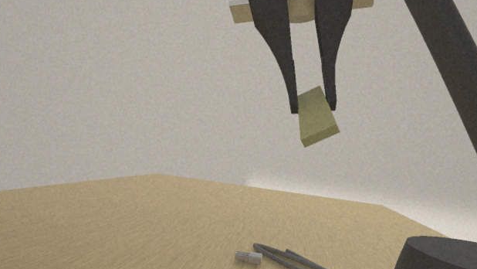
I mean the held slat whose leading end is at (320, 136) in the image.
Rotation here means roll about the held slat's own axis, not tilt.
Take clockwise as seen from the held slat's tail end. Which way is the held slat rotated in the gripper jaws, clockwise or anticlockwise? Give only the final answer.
clockwise
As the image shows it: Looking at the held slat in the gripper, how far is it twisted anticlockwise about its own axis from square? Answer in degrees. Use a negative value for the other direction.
+21
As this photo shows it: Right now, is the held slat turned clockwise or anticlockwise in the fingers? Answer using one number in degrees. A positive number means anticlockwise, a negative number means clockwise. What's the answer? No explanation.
+21
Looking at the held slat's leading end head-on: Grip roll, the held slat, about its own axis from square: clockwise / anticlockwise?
anticlockwise
